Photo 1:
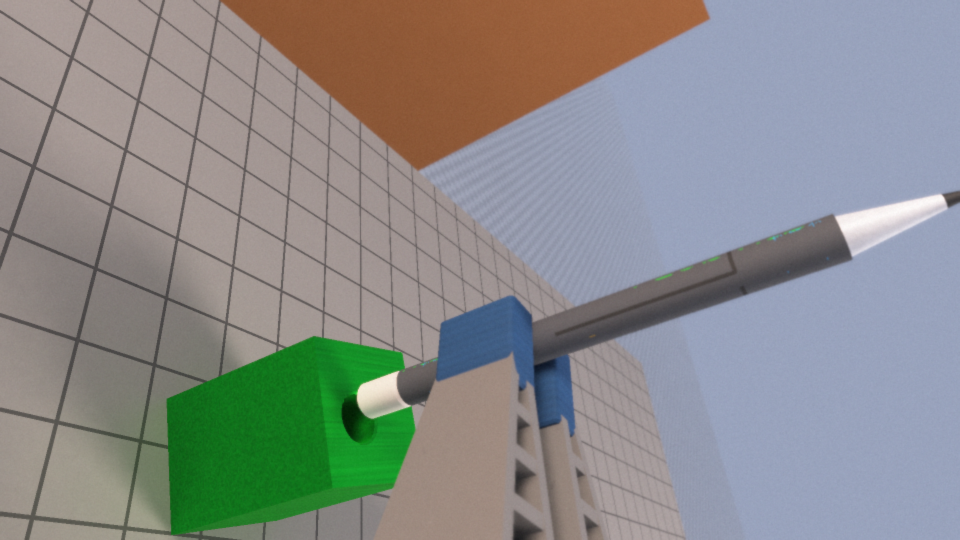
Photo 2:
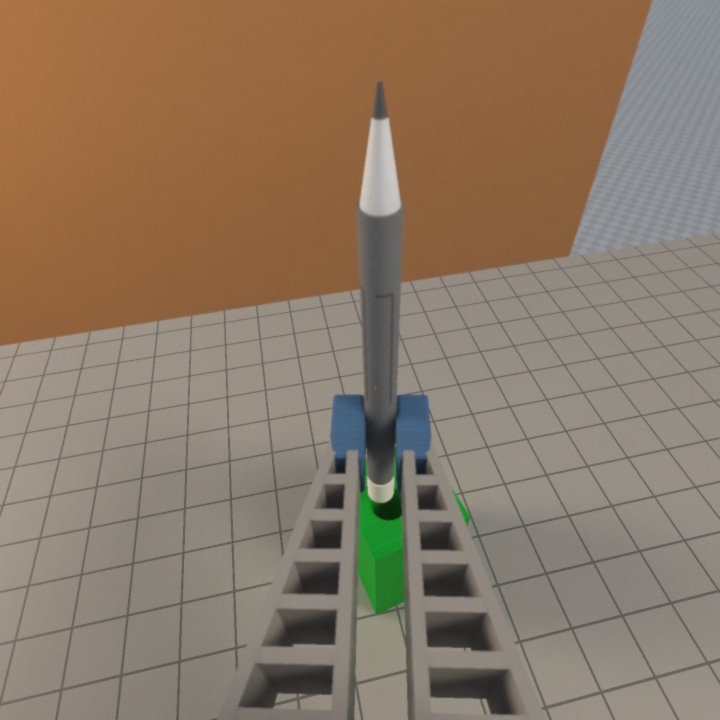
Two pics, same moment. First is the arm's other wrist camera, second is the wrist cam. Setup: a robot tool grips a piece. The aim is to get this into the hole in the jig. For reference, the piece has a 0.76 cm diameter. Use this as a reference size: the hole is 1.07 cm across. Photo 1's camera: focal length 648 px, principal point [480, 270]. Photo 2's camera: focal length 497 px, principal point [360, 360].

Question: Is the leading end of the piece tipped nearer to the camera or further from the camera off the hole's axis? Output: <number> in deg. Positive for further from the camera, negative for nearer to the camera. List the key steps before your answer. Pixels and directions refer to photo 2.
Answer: Leading end at [380, 492]
50 mm back along its center line: [380, 384]
If it were straight, that would be at [380, 382]
The difference has a component of 1.3 px nearer to the camera
At about 3.35 px/mm, that's 1.3 / 3.35 = 0.4 mm
Its rear end leans asin(0.4 / 50) = 0° that way
Final answer: 0
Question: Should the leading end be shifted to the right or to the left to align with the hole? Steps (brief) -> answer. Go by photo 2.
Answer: Leading end at [380, 492], hole at [388, 502]
Gap along the axis ≈ 3.3 mm
Pushed straight in, it lands at [380, 497]
Its miss has a component of 7.9 px to the left
Scale that way ≈ 3.31 px/mm
Offset = 7.9 / 3.31 = 2.4 mm
Final answer: Right
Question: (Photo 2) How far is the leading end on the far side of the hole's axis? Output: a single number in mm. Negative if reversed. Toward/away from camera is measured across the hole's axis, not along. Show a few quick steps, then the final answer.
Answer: Photo 2: leading end at [380, 492], hole at [388, 502]
Photo 1: leading end at [365, 401], hole at [360, 417]
Let g be the gap along the axis, d the offset away from photo 2's camera, and s the offset to the right in photo 2
s ≈ -2.4 mm
In photo 2 it looks 2.9 mm out along the axis: 0.46 g + 0.89 d + 0.01 s = 2.9
In photo 1 it looks 2.1 mm out along the axis: 0.79 g + 0.4 d + 0.47 s = 2.1
Solving: g = 3.3 mm, d = 1.6 mm
Final answer: 1.6
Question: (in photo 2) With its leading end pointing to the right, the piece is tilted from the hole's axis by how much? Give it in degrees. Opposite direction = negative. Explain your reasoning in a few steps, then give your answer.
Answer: Leading end at [380, 492]
50 mm back along its center line: [380, 384]
If it were straight, that would be at [380, 382]
The difference has a component of 0.0 px to the left
At about 4.43 px/mm, that's 0.0 / 4.43 = 0.0 mm
Its rear end leans asin(0.0 / 50) = 0° that way
Final answer: 0
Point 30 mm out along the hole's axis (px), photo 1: [477, 377]
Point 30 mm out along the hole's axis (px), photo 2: [389, 446]
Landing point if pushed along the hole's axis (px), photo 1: [354, 406]
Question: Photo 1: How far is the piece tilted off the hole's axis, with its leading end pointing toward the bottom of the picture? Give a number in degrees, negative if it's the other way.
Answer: 0
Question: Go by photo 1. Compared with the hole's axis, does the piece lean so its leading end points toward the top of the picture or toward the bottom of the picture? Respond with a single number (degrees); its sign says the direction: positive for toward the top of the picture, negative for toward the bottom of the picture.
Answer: 0
